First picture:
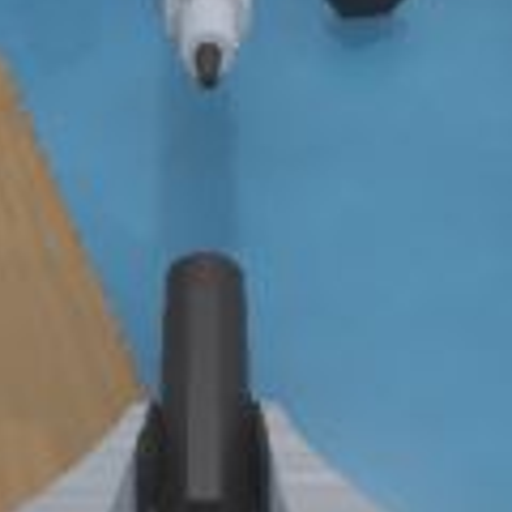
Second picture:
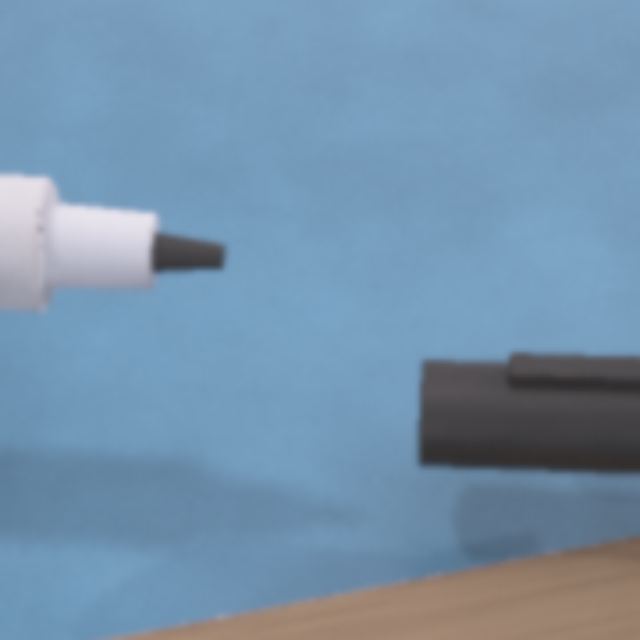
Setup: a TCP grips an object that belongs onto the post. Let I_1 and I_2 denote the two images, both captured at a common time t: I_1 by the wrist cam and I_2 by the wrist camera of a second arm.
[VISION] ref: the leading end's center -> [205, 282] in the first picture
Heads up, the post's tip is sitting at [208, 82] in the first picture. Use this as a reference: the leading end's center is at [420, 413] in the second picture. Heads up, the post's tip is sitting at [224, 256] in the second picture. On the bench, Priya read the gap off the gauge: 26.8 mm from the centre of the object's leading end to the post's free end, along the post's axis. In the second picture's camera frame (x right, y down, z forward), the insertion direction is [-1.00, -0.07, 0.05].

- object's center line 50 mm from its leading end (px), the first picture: [204, 505]
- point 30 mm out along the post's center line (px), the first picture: [209, 185]
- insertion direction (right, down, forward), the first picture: [0.02, -0.75, 0.66]
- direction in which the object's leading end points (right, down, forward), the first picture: [0.02, -0.72, 0.69]
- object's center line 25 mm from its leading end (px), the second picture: [605, 419]
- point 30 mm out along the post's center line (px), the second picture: [456, 271]
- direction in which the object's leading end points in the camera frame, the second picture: [-1.00, -0.04, 0.08]
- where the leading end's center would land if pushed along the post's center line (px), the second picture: [225, 400]
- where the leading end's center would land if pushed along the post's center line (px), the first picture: [204, 190]

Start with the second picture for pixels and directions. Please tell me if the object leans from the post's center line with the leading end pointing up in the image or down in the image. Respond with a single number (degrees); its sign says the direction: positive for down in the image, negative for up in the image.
2

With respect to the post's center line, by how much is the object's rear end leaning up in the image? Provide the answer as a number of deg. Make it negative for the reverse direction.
2

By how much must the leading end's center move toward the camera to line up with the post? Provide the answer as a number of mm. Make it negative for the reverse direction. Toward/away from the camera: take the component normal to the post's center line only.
15.1

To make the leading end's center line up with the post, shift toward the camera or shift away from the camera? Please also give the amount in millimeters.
toward, 15.1 mm

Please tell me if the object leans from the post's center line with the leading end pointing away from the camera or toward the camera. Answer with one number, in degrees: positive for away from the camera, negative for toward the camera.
2

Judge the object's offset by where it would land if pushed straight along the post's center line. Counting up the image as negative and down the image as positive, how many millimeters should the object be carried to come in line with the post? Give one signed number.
-18.9 mm

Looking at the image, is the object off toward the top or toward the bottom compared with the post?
It's off toward the bottom of the image.

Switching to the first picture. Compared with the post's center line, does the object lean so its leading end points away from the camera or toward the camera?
away

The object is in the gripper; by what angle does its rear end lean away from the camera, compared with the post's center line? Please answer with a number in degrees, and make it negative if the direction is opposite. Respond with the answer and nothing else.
-3

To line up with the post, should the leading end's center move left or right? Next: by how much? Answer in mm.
right, 0.9 mm
